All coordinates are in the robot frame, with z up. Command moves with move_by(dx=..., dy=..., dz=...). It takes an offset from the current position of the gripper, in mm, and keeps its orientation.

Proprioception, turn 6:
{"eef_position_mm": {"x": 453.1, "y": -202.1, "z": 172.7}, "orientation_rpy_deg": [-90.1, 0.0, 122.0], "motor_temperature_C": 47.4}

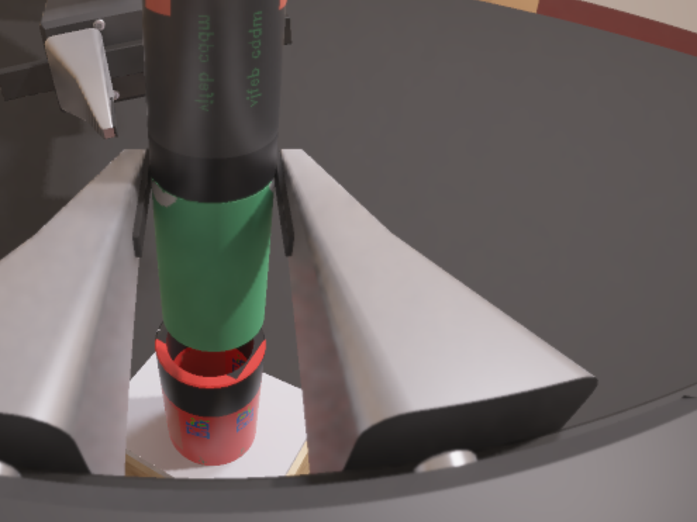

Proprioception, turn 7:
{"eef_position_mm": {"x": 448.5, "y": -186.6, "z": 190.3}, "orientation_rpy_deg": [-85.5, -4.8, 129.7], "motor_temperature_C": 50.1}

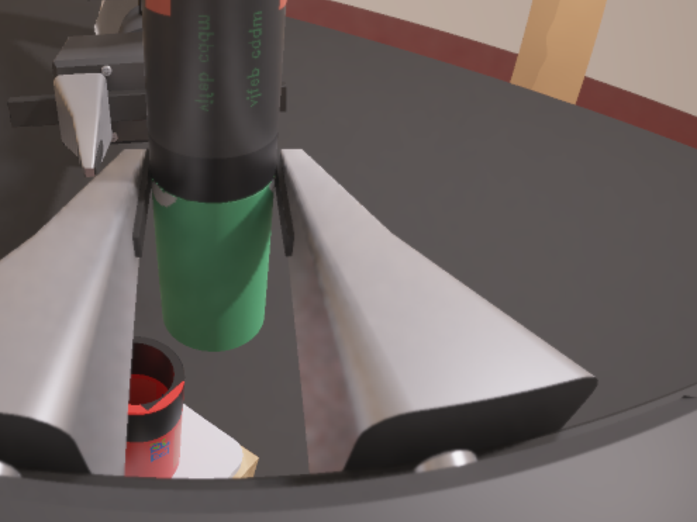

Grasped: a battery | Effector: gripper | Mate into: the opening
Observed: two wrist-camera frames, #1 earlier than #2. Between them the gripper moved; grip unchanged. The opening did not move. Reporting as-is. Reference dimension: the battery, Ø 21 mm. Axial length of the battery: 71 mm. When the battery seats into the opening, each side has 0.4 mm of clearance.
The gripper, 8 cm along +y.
move_by(dx=0.0, dy=80.0, dz=0.0)
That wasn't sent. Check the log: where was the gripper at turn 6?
{"x": 453.1, "y": -202.1, "z": 172.7}
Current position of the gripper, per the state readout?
{"x": 448.5, "y": -186.6, "z": 190.3}
